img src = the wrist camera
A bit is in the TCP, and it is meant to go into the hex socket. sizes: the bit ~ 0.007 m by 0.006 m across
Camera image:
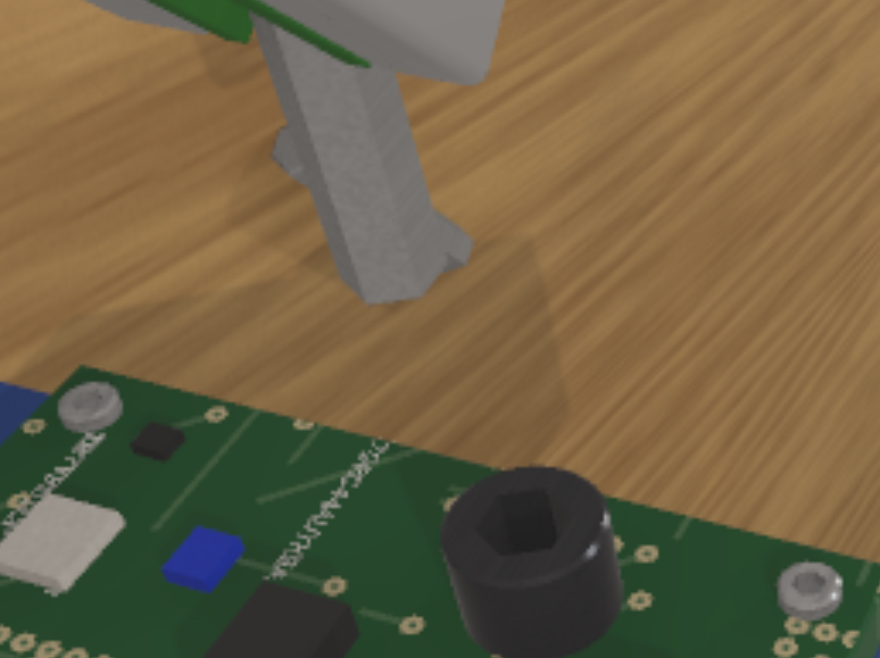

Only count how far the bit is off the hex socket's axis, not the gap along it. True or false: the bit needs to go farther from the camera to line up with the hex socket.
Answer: True

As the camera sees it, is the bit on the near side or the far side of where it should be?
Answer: the near side
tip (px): (395, 275)
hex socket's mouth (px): (524, 521)
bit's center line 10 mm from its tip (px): (357, 150)
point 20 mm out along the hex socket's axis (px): (476, 324)
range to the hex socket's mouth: 13.8 cm

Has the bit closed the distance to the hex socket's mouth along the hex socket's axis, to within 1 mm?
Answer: no
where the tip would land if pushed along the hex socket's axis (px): (471, 546)
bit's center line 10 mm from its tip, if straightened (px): (360, 147)
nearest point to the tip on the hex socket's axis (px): (458, 250)
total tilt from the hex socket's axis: 2°
